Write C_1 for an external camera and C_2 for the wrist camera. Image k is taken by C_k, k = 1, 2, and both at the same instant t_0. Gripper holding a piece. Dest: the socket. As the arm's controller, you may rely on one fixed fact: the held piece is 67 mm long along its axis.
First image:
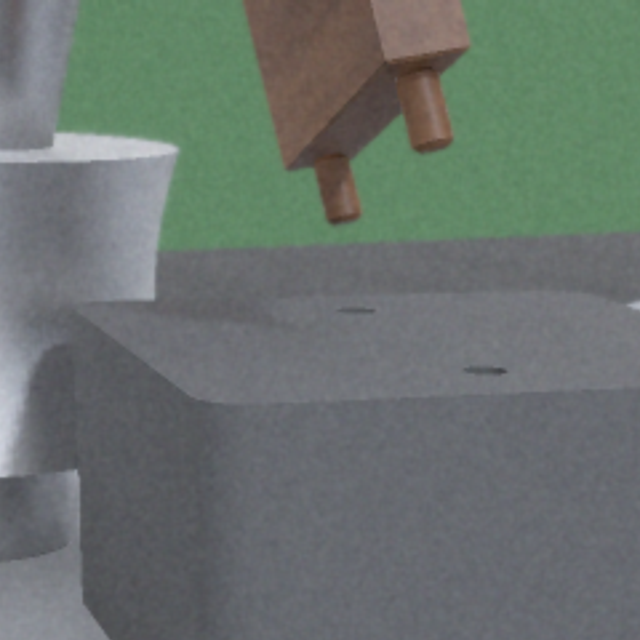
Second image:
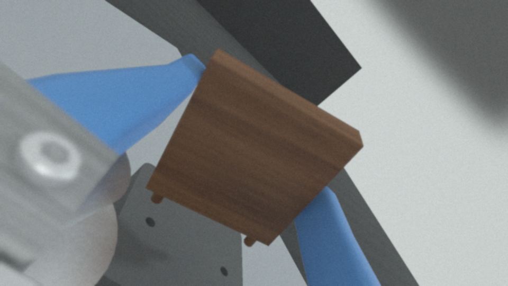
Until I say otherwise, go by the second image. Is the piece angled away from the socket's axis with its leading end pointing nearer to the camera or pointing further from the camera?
further
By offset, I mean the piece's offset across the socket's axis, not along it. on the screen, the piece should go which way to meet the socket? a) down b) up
a
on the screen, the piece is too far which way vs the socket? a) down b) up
b
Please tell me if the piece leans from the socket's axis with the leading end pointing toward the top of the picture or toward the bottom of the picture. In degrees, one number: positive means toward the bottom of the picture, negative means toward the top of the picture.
10
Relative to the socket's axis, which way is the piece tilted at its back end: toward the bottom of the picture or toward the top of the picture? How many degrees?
up, 10°
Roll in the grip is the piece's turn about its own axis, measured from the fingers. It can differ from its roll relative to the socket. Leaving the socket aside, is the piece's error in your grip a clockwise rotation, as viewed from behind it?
No
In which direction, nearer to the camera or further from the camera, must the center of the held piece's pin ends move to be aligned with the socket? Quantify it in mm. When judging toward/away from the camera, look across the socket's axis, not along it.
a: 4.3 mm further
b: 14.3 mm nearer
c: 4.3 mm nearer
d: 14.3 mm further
a
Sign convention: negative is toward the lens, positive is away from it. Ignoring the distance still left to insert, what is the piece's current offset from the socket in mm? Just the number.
-4.3
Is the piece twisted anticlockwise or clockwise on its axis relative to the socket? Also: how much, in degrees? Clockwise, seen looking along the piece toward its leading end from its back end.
clockwise, 4°
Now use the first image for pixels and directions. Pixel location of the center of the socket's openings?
(415, 338)
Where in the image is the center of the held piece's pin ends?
(386, 189)
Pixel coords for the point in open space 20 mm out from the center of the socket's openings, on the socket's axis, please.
(418, 156)
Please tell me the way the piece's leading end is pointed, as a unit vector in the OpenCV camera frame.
[0.23, 0.97, 0.10]
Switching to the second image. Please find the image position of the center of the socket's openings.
(189, 247)
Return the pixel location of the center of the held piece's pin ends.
(203, 222)
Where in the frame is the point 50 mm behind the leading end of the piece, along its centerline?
(264, 135)
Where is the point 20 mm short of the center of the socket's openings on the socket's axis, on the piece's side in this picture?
(221, 222)
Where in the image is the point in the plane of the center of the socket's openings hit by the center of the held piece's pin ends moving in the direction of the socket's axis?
(177, 243)
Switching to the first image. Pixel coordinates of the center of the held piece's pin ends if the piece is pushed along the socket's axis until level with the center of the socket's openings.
(384, 330)
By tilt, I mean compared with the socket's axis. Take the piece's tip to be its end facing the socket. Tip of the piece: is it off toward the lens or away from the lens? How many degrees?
Toward the lens, 13°
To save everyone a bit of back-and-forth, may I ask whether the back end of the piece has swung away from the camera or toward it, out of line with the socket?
Away
